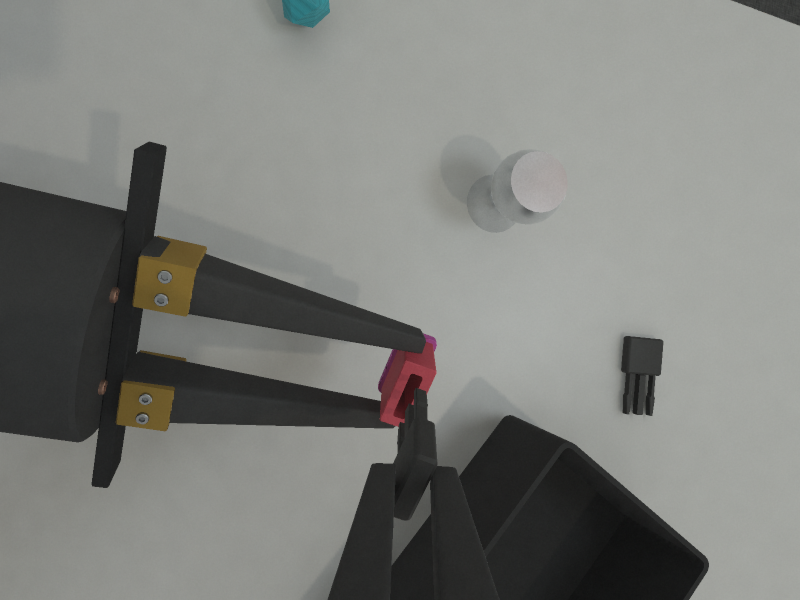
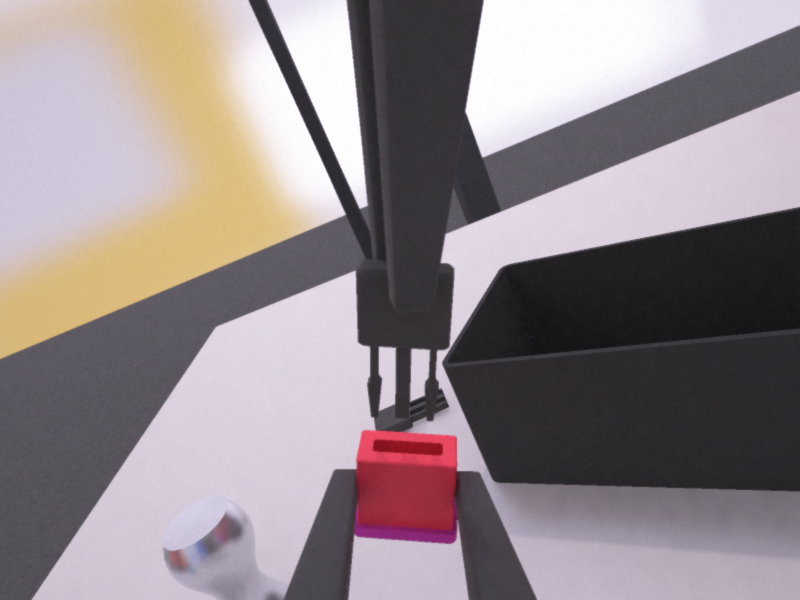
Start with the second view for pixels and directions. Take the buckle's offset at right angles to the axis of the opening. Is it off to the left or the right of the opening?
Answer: left

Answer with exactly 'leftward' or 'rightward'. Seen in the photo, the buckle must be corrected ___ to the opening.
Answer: rightward

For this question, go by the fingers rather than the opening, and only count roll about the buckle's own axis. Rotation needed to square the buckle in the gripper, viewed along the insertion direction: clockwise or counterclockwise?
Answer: Counterclockwise

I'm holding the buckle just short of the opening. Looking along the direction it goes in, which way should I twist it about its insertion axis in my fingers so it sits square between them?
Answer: Counterclockwise

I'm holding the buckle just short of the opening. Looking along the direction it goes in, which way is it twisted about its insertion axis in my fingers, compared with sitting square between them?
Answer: Clockwise

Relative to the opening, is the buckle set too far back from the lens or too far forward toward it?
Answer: Too far back from the lens, 1.0 mm.

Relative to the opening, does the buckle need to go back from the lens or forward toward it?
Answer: Forward toward the lens, 1.0 mm.

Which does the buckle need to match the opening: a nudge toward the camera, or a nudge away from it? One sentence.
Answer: It needs a nudge toward the camera.
